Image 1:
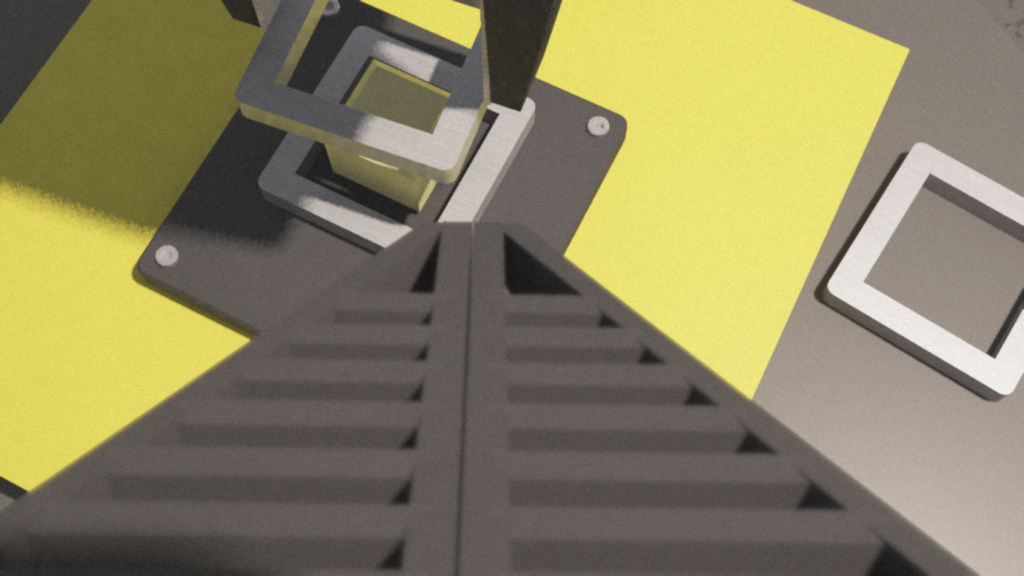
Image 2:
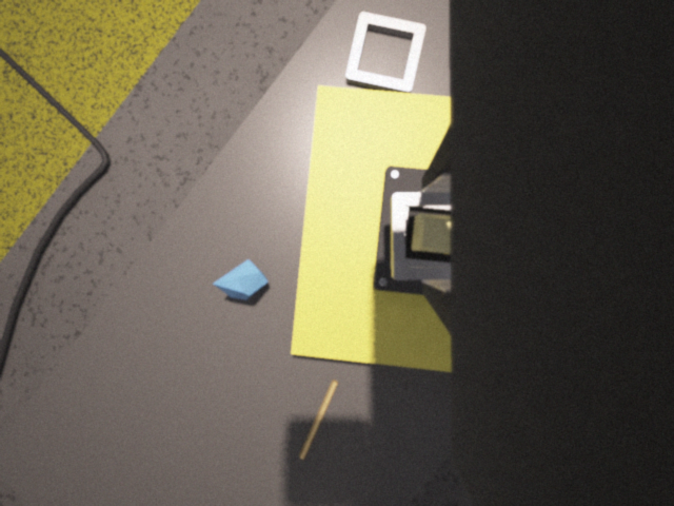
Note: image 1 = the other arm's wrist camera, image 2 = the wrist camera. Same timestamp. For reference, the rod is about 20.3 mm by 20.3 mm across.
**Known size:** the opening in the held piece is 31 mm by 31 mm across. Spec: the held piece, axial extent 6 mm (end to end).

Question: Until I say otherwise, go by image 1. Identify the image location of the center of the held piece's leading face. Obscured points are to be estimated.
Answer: (388, 55)
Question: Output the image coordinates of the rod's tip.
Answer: (392, 114)
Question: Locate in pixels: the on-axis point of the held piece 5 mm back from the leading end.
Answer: (385, 41)
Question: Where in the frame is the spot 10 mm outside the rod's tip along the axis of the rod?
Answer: (387, 88)
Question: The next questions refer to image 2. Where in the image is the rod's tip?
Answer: (438, 233)
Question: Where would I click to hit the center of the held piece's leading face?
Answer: (433, 236)
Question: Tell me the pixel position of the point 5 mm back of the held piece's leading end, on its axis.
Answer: (436, 236)
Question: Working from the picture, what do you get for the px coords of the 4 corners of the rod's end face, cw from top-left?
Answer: (425, 217), (455, 220), (451, 249), (422, 246)
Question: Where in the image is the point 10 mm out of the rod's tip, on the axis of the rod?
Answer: (444, 232)
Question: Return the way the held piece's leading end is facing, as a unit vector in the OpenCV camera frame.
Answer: [0.03, -0.02, 1.00]
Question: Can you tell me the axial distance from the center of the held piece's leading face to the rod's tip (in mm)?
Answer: 11.1 mm
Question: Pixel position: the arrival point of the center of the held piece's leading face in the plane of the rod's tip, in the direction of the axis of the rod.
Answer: (427, 237)
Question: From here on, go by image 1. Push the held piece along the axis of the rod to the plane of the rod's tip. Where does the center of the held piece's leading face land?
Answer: (393, 85)
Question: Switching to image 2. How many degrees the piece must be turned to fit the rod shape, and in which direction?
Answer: 7° clockwise
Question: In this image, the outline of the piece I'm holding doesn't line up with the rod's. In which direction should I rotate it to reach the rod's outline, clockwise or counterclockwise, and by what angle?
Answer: Clockwise, 7°.
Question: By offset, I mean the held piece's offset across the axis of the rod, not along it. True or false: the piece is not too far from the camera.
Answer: True
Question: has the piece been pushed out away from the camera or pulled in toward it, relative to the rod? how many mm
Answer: pulled in toward the camera, 6.2 mm
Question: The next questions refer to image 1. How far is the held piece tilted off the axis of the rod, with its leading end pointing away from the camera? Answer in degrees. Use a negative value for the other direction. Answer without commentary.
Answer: 0
